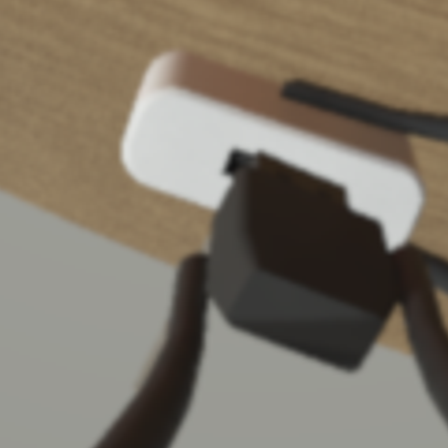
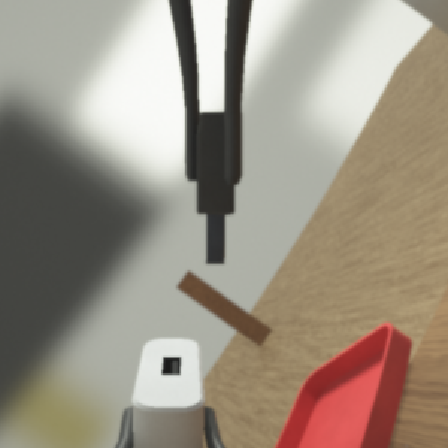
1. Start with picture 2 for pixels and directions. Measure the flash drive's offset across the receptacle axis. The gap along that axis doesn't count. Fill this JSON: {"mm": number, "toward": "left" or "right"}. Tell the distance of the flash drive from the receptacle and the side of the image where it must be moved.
{"mm": 10.8, "toward": "left"}
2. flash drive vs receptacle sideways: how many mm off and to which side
10.8 mm, right
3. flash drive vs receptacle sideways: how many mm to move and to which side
10.8 mm, left
